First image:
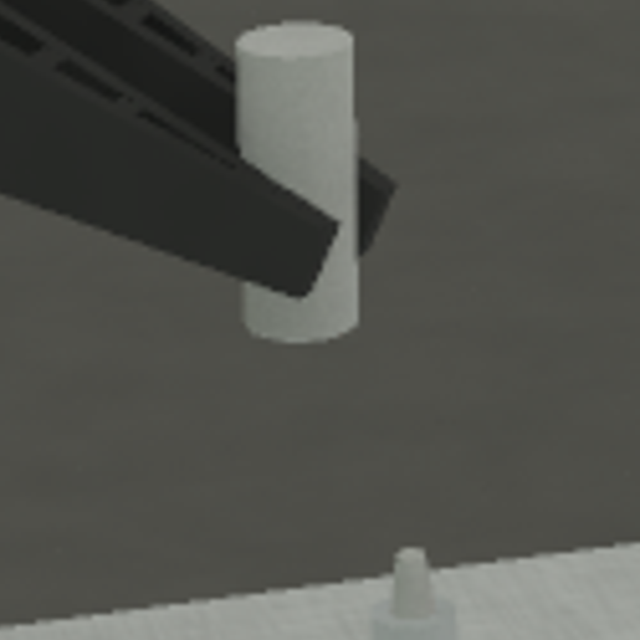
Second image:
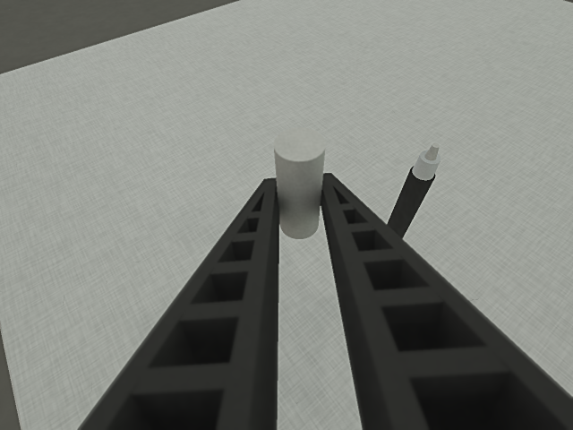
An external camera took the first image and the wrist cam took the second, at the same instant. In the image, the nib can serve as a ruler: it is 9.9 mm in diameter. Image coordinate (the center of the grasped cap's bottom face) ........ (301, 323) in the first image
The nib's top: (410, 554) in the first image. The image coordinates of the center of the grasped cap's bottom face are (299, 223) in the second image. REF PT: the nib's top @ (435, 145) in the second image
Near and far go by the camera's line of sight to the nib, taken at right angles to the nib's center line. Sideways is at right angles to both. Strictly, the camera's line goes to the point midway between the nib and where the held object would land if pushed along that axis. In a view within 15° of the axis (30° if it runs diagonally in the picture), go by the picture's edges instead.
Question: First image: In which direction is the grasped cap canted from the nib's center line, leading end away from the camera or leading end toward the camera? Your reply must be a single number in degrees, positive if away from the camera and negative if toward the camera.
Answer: 0.1
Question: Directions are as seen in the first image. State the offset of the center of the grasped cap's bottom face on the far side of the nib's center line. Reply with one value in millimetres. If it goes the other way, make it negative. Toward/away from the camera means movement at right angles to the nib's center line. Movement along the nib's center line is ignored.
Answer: 71
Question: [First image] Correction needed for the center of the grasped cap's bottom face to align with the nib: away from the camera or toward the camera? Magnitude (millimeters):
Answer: Toward, 71 mm
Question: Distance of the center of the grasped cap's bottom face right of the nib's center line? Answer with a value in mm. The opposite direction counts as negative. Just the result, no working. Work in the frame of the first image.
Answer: -11
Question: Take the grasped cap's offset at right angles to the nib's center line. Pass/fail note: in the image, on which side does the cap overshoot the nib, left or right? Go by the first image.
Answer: Left
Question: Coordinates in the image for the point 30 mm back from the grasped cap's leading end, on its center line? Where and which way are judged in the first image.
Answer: (295, 85)
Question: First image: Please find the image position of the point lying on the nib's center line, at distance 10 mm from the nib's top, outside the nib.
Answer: (406, 466)
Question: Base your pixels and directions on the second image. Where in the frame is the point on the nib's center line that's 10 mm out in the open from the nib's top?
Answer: (445, 126)
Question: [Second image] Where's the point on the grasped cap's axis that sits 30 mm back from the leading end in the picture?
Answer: (299, 159)
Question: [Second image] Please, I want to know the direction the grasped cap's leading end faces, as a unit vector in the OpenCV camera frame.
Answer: [0.03, 0.61, 0.79]
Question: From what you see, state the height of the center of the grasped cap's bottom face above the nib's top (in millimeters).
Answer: 0 mm
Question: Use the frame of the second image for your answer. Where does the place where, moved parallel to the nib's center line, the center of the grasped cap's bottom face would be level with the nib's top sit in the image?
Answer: (299, 224)
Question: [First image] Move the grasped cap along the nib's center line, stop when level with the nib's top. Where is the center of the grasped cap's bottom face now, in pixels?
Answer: (301, 325)
